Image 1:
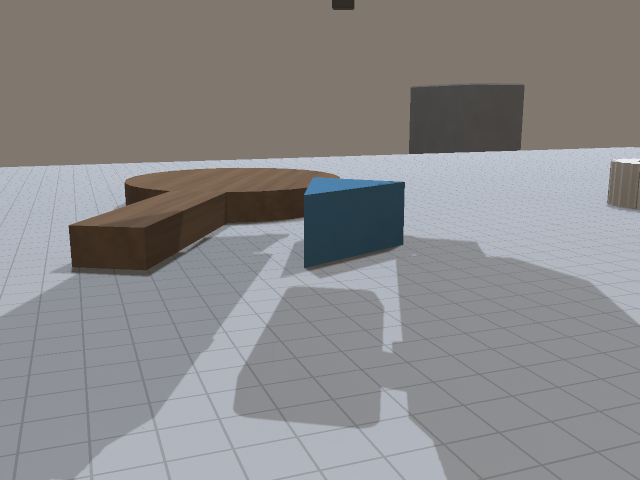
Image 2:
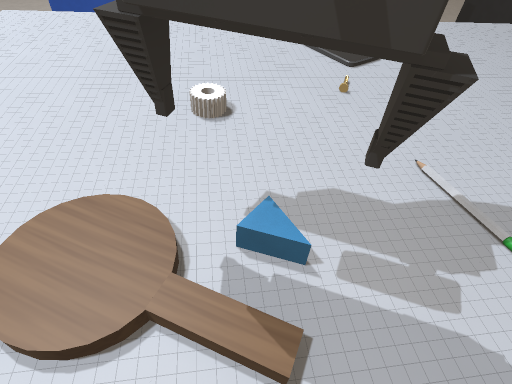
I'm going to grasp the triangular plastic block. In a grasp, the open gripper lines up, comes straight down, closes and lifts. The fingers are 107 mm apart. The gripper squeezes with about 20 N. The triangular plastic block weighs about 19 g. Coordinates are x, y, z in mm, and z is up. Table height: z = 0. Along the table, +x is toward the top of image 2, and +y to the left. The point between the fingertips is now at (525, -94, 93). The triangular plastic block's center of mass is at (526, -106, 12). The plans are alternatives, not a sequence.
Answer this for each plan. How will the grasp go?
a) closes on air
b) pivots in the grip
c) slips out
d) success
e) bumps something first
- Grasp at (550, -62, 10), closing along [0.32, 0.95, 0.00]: e
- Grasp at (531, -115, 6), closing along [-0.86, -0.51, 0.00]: d
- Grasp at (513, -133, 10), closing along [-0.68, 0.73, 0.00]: e
